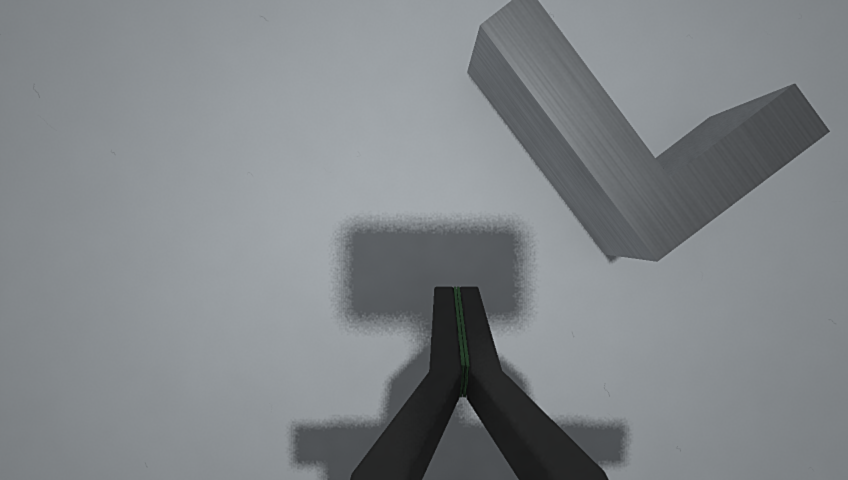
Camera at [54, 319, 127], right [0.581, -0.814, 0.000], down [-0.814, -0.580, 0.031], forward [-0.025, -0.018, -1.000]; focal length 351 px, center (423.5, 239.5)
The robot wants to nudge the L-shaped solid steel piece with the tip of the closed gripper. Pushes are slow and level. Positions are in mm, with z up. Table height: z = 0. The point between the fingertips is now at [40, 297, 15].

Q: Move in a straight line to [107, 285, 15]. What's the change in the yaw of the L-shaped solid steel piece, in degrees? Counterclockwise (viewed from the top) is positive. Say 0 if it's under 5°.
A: 0

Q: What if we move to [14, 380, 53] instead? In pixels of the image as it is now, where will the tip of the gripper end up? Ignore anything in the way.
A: [81, 214]

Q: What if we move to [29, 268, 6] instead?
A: [501, 372]
